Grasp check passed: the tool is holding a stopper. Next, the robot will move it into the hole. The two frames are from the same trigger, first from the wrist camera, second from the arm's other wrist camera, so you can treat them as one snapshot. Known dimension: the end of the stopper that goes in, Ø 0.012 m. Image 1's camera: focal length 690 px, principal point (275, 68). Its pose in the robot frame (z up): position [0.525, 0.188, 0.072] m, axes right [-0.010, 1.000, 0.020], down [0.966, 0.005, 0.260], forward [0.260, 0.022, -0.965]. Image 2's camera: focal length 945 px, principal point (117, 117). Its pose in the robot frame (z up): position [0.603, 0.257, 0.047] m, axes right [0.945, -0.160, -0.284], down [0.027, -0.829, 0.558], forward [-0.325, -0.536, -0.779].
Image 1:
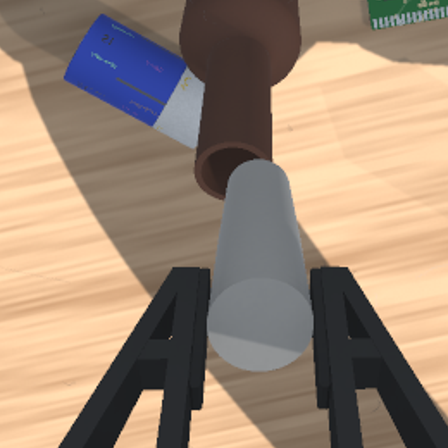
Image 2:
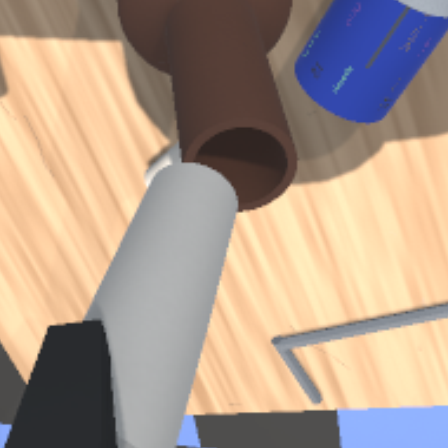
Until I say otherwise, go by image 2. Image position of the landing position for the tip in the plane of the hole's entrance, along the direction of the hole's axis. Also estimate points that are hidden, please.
(185, 143)
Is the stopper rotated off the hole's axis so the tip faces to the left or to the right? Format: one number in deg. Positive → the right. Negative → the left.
18
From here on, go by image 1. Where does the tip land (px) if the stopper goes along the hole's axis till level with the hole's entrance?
(259, 145)
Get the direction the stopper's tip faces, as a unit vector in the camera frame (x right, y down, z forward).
[-0.03, -0.26, 0.97]
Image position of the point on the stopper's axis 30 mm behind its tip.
(259, 286)
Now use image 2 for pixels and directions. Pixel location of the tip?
(192, 199)
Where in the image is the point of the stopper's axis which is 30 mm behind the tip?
(120, 396)
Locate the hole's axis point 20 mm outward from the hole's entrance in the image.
(262, 269)
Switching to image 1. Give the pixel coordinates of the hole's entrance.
(233, 172)
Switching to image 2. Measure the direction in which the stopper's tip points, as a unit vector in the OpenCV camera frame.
[0.29, -0.55, 0.78]
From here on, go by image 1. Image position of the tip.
(258, 188)
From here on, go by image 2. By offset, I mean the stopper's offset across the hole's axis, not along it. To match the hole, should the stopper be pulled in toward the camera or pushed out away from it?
Pushed out
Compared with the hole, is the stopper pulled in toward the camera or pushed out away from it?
Pulled in
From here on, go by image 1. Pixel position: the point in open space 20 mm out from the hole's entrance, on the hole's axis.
(229, 252)
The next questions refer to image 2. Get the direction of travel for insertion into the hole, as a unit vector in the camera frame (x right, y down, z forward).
[-0.02, -0.54, 0.84]
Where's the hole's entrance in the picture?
(240, 166)
